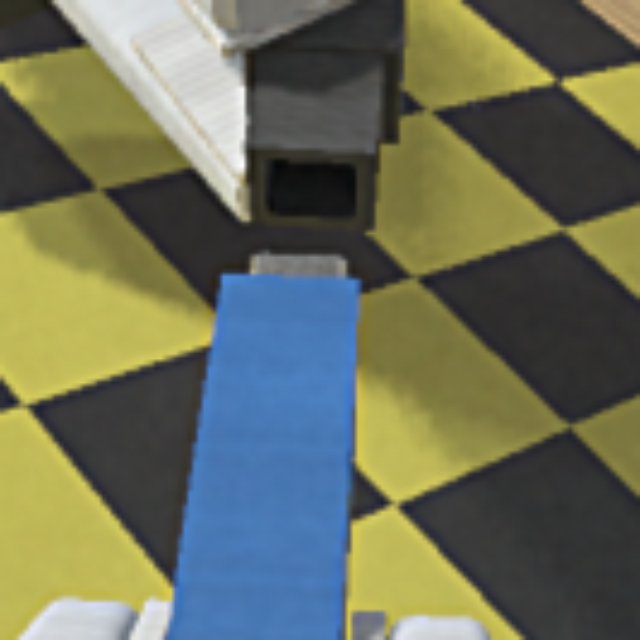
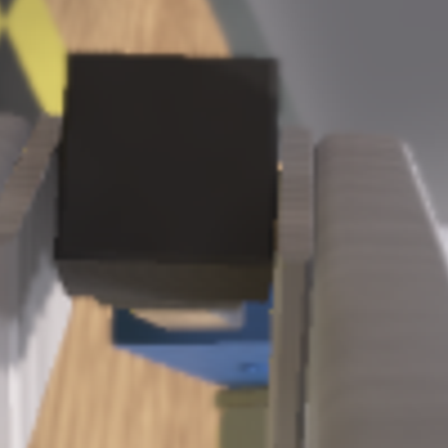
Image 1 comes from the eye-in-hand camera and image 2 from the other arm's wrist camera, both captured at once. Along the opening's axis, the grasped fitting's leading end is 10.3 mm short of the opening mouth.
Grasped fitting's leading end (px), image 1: [299, 289]
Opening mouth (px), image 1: [310, 189]
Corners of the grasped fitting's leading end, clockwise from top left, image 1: [252, 251], [346, 254], [344, 327], [254, 324]
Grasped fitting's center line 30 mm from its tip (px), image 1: [273, 555]
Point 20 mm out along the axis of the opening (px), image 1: [288, 390]
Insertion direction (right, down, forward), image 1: [0.06, -0.85, 0.53]
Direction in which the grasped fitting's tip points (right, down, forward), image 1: [0.02, -0.64, 0.77]
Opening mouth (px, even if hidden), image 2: [170, 241]
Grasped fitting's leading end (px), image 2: [169, 269]
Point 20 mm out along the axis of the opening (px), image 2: [171, 291]
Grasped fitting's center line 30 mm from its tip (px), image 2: [263, 321]
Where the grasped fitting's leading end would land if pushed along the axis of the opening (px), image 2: [168, 241]
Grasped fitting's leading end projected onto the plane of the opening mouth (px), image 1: [310, 190]

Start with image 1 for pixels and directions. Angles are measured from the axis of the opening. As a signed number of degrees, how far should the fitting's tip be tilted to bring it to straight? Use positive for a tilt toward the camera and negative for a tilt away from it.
+18°

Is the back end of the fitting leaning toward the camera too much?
Yes

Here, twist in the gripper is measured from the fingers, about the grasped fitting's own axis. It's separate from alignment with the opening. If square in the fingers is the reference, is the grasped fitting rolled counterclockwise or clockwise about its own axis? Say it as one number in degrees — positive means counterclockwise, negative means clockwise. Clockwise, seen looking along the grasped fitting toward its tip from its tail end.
0

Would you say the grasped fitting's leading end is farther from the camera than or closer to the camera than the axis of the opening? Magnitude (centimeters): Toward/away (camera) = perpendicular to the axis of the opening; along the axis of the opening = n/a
0.0 cm

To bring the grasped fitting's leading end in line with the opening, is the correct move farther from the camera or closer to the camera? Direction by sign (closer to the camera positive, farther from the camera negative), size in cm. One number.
0.0

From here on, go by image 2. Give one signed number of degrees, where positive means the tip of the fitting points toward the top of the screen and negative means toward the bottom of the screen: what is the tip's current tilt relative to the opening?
-2

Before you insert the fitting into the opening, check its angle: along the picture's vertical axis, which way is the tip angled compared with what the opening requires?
Down
